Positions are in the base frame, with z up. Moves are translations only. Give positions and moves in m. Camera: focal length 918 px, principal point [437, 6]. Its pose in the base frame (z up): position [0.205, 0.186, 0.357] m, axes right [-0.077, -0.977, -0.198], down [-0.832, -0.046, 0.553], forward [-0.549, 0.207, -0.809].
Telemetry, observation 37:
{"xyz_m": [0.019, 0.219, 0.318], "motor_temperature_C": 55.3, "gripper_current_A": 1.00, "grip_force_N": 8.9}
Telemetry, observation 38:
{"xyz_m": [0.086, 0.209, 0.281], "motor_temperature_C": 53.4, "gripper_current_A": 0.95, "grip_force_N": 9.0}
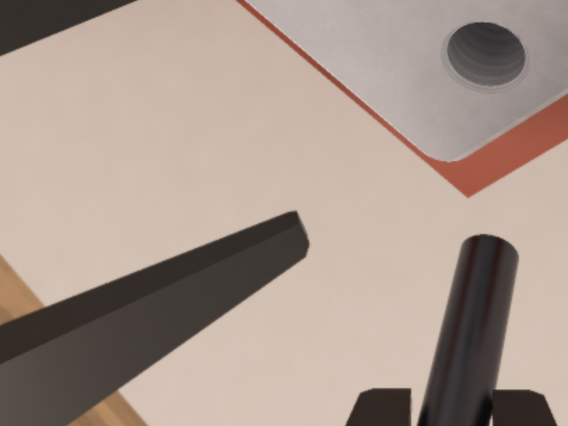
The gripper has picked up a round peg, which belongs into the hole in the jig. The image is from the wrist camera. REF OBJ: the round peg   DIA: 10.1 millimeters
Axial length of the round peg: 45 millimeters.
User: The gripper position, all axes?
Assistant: [0.086, 0.209, 0.281]
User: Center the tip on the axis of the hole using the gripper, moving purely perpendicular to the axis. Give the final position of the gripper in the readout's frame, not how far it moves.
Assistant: [0.126, 0.208, 0.281]
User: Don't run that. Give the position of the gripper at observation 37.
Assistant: [0.019, 0.219, 0.318]
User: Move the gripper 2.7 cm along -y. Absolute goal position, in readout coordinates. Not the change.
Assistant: [0.086, 0.182, 0.281]
